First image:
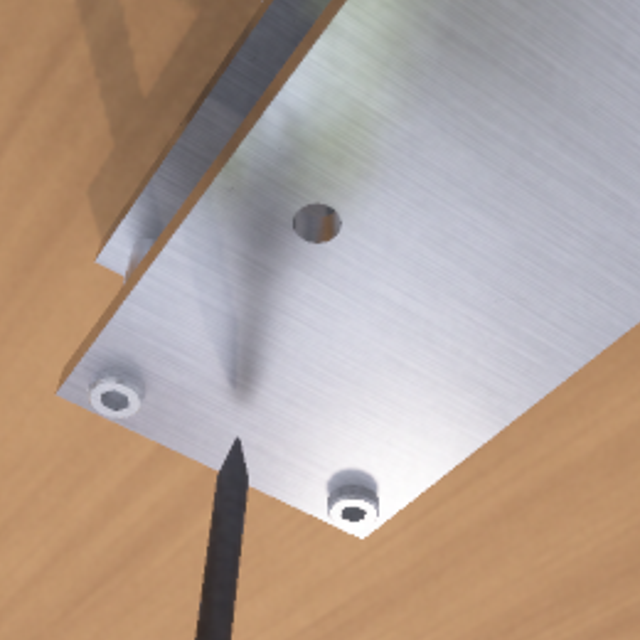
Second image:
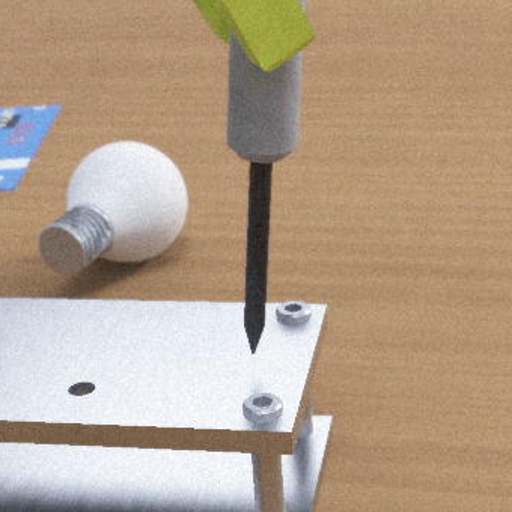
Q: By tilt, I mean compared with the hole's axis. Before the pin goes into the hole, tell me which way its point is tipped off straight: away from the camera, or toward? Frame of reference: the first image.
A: Toward

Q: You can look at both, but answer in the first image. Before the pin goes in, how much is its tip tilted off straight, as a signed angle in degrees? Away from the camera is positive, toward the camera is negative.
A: -6°

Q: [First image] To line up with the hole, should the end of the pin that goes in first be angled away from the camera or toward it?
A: away

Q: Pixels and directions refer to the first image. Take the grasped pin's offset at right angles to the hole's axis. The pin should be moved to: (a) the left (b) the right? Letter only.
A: b

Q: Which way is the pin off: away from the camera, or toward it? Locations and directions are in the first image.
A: away

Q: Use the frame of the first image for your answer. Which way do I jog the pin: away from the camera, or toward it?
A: toward

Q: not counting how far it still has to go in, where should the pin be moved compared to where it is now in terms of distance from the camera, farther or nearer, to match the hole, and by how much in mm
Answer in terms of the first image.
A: nearer, 29.2 mm
